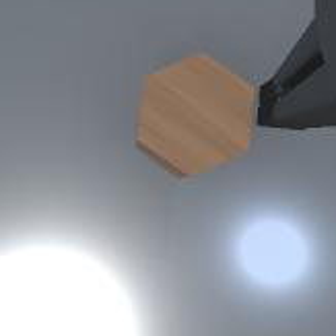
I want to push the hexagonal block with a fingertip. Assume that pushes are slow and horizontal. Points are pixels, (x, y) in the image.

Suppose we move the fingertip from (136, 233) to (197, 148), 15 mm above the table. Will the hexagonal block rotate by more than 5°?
Yes.
